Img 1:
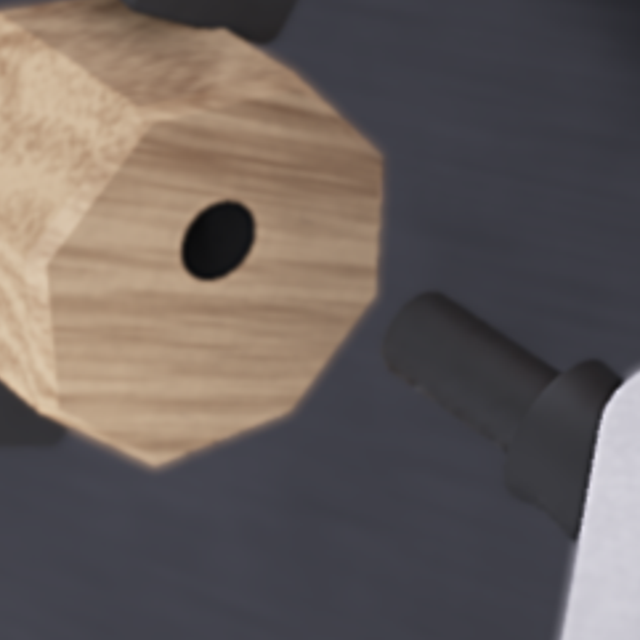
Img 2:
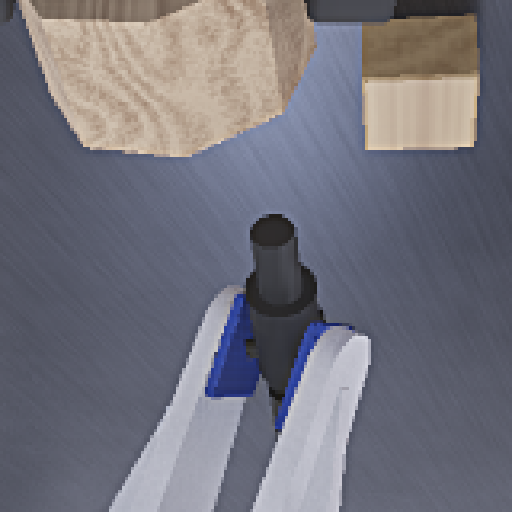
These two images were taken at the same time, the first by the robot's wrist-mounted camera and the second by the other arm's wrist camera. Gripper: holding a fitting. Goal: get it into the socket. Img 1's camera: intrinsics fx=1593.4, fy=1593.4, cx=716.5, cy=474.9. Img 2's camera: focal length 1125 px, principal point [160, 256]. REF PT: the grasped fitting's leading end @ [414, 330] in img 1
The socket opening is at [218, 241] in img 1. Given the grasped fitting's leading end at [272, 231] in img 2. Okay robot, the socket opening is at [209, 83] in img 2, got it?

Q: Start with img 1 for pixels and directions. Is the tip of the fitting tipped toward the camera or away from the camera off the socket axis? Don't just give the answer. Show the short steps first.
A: Tip at [414, 330]
10 mm back along its center line: [531, 410]
If it were straight, that would be at [523, 405]
The difference has a component of 11.5 px away from the camera
At about 9.17 px/mm, that's 11.5 / 9.17 = 1.3 mm
Its rear end leans asin(1.3 / 10) = 7° that way, so its tip points toward the camera
Answer: Toward
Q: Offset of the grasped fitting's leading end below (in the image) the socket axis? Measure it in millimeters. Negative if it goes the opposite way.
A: -2.6
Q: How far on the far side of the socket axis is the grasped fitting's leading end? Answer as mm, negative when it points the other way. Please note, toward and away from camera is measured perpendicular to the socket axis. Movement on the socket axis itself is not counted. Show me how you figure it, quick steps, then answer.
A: Img 1: tip at [414, 330], socket at [218, 241]
Img 2: tip at [272, 231], socket at [209, 83]
Let g be the gap along the axis, d the offset away from img 1's camera, and s the offset downward in img 1
s ≈ -2.6 mm
In img 1 it looks 12.6 mm out along the axis: 0.7 g + 0.71 d + 0.01 s = 12.6
In img 2 it looks 20.4 mm out along the axis: 0.82 g - 0.55 d + 0.16 s = 20.4
Solving: g = 22.5 mm, d = -4.4 mm
Answer: -4.4
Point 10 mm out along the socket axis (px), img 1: [306, 302]
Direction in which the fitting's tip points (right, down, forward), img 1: [-0.78, -0.52, 0.33]
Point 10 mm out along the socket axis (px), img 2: [223, 147]
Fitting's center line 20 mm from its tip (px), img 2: [285, 320]
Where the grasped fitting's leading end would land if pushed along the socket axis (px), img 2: [244, 92]
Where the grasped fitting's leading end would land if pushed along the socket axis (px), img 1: [202, 184]
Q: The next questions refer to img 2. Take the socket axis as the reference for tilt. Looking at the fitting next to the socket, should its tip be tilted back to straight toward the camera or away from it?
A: Its tip should be tilted back away from the camera.
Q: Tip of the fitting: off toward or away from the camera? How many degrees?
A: Toward, 7°
